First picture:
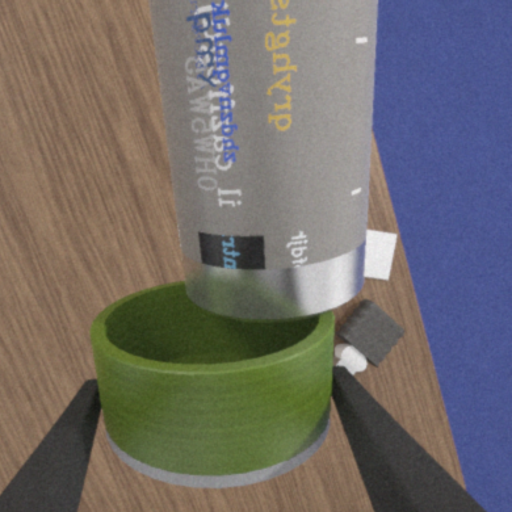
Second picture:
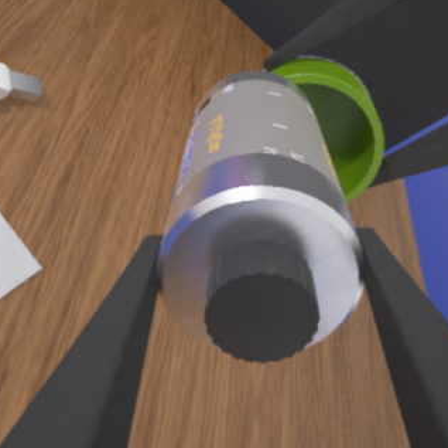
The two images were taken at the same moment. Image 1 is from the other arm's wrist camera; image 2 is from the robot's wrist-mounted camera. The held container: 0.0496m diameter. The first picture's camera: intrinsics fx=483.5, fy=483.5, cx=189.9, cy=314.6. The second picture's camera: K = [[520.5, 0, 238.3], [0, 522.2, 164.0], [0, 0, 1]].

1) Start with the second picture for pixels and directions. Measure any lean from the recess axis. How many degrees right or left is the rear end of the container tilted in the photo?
5° right.
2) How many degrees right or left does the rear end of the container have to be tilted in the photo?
5° left.
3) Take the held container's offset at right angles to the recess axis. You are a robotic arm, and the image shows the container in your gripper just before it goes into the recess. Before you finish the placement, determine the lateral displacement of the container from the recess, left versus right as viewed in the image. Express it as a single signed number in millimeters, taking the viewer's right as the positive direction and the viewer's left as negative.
-21.5 mm
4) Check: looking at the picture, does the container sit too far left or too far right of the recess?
Too far left
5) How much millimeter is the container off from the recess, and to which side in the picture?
21.5 mm to the left
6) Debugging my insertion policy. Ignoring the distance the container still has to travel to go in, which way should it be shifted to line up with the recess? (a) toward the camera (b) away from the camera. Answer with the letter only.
b
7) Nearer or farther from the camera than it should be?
nearer
